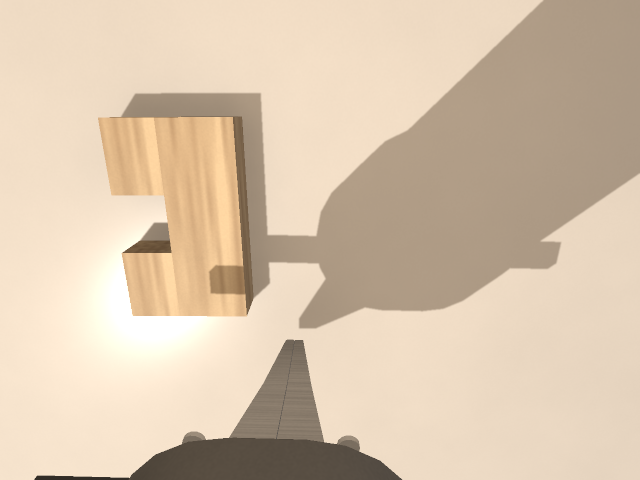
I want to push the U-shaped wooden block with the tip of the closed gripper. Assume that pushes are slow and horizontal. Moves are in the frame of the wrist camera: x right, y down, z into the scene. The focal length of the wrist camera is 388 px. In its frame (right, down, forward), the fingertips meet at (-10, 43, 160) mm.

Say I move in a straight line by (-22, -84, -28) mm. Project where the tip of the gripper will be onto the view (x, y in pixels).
(225, 117)

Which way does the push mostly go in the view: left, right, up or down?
up

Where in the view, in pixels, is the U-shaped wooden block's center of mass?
(190, 219)

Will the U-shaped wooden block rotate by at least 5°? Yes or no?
Yes
